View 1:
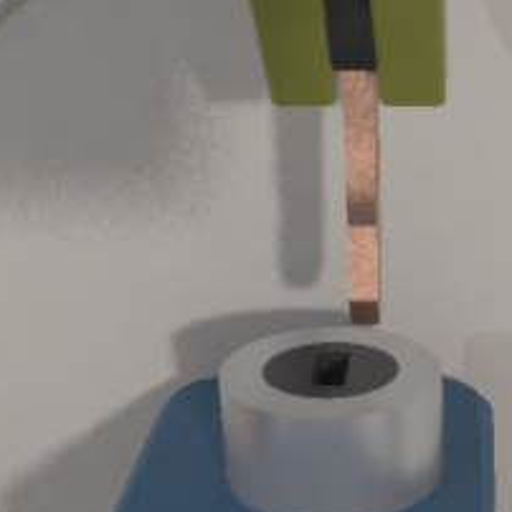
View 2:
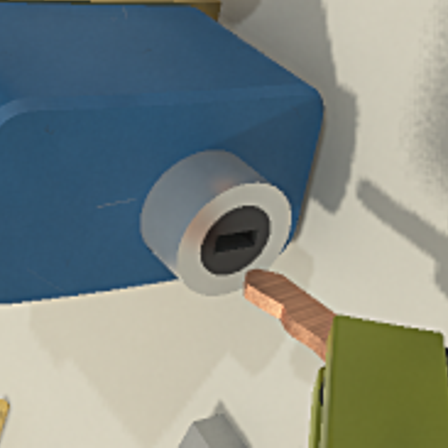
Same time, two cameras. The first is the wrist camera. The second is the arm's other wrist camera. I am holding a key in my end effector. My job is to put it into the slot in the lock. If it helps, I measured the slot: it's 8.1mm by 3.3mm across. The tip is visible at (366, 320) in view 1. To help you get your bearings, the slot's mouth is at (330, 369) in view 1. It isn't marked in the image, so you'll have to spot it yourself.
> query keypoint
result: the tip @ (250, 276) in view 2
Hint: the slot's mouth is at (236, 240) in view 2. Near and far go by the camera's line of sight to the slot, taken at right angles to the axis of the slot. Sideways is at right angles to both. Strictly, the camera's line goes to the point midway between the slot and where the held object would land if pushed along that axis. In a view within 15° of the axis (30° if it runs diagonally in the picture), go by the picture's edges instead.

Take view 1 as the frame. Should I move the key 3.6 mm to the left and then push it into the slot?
Not yet. Tilt the key's rear end 5° toward the viewer, pivoting on its tip. Then make that move, and slide it straight in.

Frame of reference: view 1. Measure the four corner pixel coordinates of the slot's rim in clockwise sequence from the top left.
(317, 352), (351, 353), (344, 386), (309, 386)

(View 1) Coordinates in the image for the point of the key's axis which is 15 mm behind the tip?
(362, 164)

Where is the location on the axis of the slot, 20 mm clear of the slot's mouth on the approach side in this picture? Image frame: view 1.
(321, 169)

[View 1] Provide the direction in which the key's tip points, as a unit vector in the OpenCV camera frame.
[-0.01, 0.92, 0.40]

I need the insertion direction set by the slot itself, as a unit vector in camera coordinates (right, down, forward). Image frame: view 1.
[-0.01, 0.88, 0.48]

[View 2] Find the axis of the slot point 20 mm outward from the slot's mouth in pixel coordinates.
(314, 308)

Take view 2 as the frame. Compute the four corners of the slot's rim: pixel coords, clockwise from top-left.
(217, 235), (258, 228), (254, 245), (213, 253)

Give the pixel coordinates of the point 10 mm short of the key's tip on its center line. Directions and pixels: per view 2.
(293, 309)

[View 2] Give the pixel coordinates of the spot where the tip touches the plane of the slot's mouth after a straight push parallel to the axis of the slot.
(231, 259)

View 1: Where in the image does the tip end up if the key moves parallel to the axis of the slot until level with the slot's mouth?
(367, 370)
